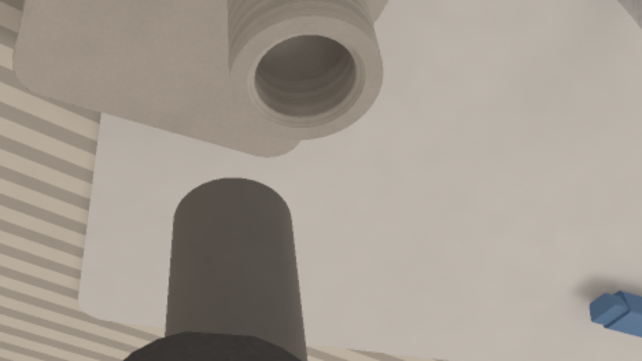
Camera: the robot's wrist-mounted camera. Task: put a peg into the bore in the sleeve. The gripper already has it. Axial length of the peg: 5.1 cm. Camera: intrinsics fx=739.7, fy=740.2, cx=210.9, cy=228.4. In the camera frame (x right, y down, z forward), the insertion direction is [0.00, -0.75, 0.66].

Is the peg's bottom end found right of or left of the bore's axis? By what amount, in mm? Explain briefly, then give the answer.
Tip at [232, 218], bore at [305, 82]
Gap along the axis ≈ 28.1 mm
Pushed straight in, it lands at [228, 77]
Its miss has a component of 76.2 px left
Scale that way ≈ 6.71 px/mm
Offset = 76.2 / 6.71 = 11.4 mm
Answer: left, 11.4 mm
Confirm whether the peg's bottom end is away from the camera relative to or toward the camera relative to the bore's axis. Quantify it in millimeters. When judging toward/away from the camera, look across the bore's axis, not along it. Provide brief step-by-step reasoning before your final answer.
Tip at [232, 218], bore at [305, 82]
Gap along the axis ≈ 28.1 mm
Pushed straight in, it lands at [228, 77]
Its miss has a component of 12.6 px toward the camera
Scale that way ≈ 5.38 px/mm
Offset = 12.6 / 5.38 = 2.3 mm
Answer: toward, 2.3 mm
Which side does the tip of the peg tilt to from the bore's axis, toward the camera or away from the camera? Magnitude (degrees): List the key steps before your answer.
Tip at [232, 218]
10 mm back along its center line: [233, 274]
If it were straight, that would be at [233, 282]
The difference has a component of 7.3 px toward the camera
At about 5.32 px/mm, that's 7.3 / 5.32 = 1.4 mm
Its tail end leans asin(1.4 / 10) = 8° that way, so its tip points away from the camera
Answer: away, 8 degrees
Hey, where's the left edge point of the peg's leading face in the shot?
[184, 222]
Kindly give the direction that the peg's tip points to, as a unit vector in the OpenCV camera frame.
[0.01, -0.66, 0.75]
